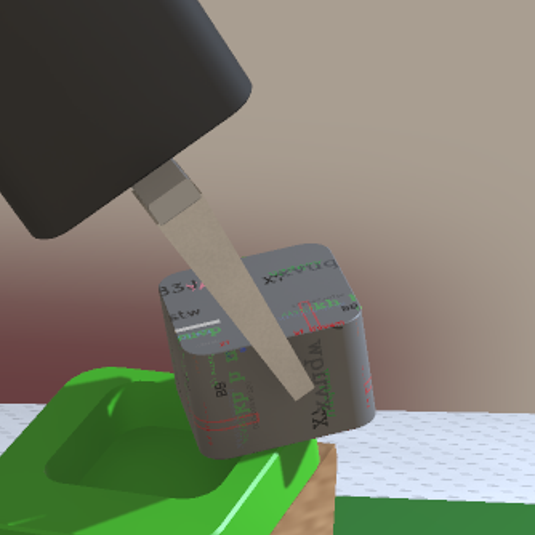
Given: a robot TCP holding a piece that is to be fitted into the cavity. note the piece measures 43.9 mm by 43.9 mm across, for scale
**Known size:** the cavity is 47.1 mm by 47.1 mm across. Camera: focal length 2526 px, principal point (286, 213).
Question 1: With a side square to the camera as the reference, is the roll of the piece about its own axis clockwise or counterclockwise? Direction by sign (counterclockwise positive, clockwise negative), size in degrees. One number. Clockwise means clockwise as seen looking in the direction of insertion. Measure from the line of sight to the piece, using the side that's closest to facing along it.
+8
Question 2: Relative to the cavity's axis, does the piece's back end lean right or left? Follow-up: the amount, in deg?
0°
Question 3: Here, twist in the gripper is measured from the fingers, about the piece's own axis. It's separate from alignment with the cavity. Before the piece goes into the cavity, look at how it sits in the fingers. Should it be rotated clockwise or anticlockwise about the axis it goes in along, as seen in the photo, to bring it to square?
It should be rotated anticlockwise.
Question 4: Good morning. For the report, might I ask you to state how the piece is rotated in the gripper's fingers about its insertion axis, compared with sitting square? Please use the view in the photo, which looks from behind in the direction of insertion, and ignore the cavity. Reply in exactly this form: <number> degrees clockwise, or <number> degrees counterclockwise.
7 degrees clockwise
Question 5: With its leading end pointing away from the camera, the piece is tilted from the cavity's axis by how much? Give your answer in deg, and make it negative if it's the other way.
0
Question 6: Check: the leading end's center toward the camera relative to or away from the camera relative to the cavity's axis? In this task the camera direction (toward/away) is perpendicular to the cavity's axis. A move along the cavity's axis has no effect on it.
away
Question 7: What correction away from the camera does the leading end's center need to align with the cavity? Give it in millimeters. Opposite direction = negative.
-8
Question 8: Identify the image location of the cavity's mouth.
(161, 437)
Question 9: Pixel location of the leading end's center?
(274, 399)
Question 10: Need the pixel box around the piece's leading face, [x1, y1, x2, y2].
[172, 338, 382, 465]
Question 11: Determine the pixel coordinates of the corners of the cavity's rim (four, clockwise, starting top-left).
(120, 377), (288, 396), (207, 502), (32, 479)
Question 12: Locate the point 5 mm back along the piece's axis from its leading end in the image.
(271, 382)
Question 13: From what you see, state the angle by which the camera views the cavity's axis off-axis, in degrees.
59°
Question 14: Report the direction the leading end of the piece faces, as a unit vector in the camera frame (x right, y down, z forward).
[0.14, 0.88, 0.45]
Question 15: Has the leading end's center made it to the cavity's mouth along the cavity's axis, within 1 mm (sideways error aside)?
yes
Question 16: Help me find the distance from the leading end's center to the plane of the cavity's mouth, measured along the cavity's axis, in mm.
0 mm
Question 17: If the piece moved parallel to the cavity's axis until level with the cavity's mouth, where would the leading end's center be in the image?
(274, 400)
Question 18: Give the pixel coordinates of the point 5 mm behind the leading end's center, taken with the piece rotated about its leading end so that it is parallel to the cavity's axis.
(271, 382)
